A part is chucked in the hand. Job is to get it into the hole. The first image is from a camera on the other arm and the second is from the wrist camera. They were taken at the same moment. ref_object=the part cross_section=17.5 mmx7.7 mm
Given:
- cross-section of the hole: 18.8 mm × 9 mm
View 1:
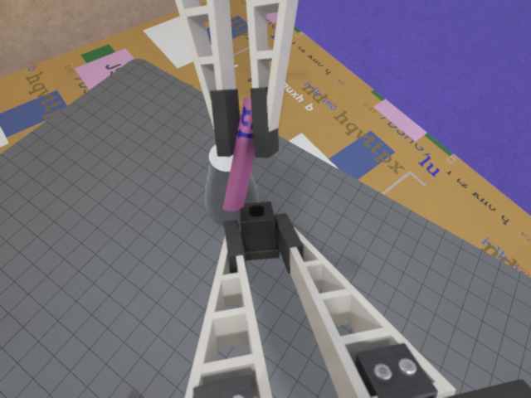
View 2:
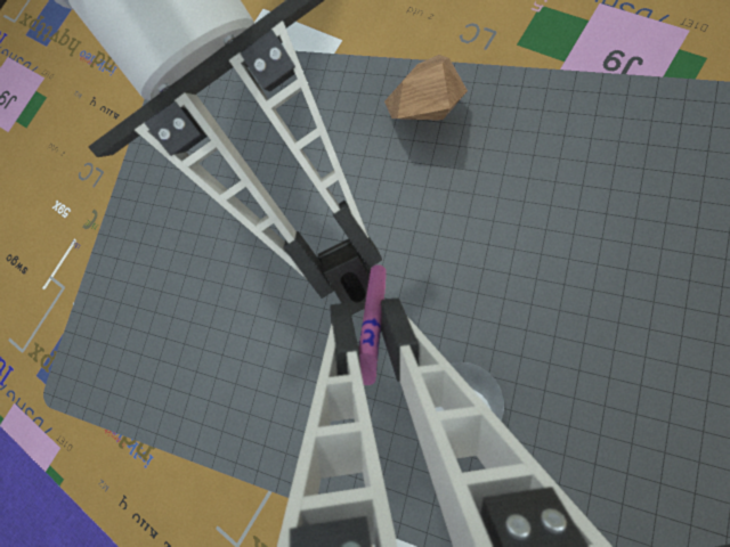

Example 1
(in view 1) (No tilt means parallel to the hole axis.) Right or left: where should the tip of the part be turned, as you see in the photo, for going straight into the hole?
right
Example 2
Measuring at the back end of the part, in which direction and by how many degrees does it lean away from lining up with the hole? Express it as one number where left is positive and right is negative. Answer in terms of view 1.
-16°
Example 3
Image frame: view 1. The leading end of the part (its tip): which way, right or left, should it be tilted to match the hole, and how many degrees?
Right, 16°
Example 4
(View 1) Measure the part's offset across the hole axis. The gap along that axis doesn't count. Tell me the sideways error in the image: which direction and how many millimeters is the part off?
Left, 13.3 mm
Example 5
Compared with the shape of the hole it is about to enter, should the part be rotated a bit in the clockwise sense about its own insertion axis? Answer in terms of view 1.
No
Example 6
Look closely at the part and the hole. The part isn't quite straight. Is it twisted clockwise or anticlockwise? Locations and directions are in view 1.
clockwise
